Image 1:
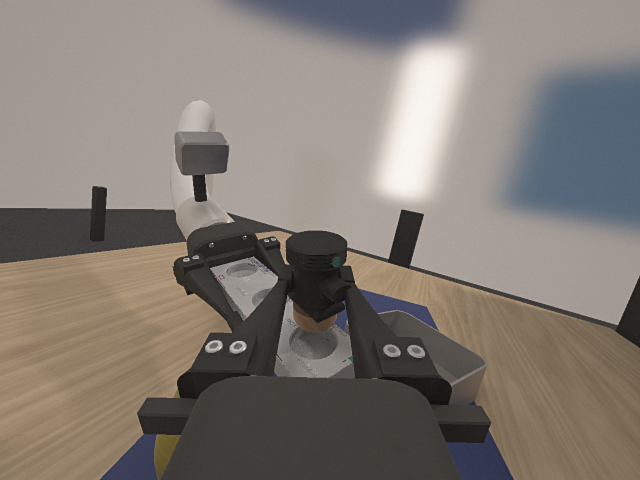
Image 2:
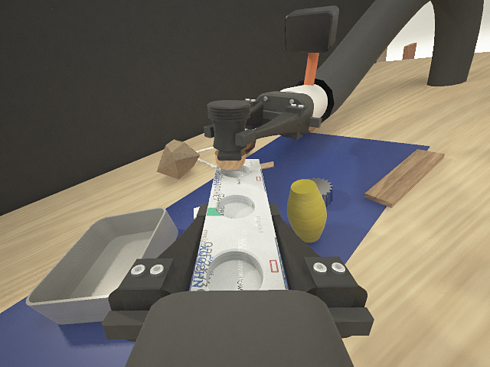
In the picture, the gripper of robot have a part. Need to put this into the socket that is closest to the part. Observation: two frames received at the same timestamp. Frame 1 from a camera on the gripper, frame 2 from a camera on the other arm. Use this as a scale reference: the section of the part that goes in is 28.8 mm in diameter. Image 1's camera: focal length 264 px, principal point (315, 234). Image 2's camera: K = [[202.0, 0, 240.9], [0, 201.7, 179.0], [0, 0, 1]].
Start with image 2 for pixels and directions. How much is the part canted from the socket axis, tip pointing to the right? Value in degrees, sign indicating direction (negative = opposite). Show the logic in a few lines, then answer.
Tip at (230, 164)
50 mm back along its center line: (229, 110)
If it were straight, that would be at (229, 110)
The difference has a component of 0.0 px to the left
At about 1.18 px/mm, that's 0.0 / 1.18 = 0.0 mm
Its tail end leans asin(0.0 / 50) = 0° that way
So: 0

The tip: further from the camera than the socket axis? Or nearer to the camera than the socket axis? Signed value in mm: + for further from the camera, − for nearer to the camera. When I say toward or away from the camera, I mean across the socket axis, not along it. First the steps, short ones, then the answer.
Image 2: tip at (230, 164), socket at (236, 170)
Image 1: tip at (315, 319), socket at (313, 339)
Let g be the gap along the axis, d the offset away from image 2's camera, and s the offset to the right in image 2
s ≈ -5.7 mm
In image 2 it looks 5.8 mm out along the axis: 0.89 g + 0.46 d + 0.01 s = 5.8
In image 1 it looks 12.8 mm out along the axis: 0.74 g - 0.53 d - 0.43 s = 12.8
Solving: g = 9.7 mm, d = -6.0 mm
So: -6.0

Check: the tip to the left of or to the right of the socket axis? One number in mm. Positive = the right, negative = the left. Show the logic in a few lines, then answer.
Tip at (230, 164), socket at (236, 170)
Gap along the axis ≈ 9.8 mm
Pushed straight in, it lands at (230, 172)
Its miss has a component of 5.6 px to the left
Scale that way ≈ 0.99 px/mm
Offset = 5.6 / 0.99 = 5.7 mm
So: -5.7

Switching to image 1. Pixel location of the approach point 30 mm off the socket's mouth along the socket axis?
(314, 300)

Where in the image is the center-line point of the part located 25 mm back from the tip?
(315, 286)

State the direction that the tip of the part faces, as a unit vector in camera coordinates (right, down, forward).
[-0.02, 0.93, 0.35]

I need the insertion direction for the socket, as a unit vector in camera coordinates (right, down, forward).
[-0.02, 0.93, 0.35]

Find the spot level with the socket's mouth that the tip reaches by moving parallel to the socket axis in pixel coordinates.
(314, 331)
